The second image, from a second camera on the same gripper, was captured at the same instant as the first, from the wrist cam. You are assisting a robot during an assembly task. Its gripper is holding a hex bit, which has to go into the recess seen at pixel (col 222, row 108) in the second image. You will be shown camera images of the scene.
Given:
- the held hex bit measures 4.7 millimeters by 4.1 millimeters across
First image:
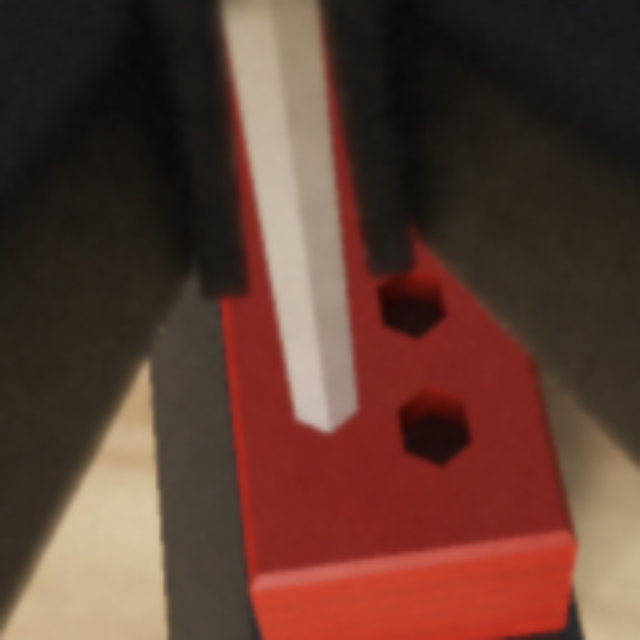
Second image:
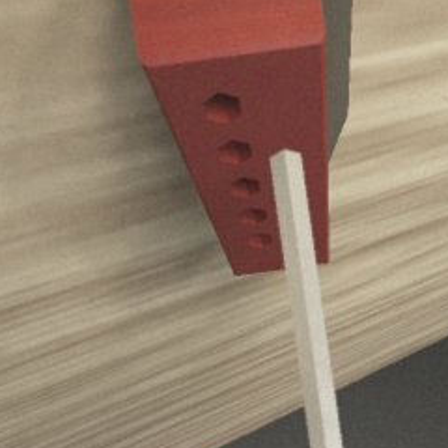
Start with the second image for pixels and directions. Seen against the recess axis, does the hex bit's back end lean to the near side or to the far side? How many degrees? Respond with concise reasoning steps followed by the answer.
If it were straight, the hex bit would be seen about 56° from end-on
It's seen about 54° from end-on
Its back end leans 56 - 54 = 2° to the near side, so its tip points to the far side
Final answer: 2 degrees to the near side
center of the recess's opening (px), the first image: (434, 425)
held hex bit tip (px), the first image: (324, 396)
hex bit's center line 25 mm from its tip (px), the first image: (303, 246)
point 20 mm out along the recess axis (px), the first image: (431, 308)
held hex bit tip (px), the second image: (285, 160)
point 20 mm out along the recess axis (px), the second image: (244, 257)
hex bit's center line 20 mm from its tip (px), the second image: (306, 305)
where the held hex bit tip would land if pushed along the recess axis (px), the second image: (277, 101)
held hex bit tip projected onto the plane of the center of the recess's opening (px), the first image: (330, 438)
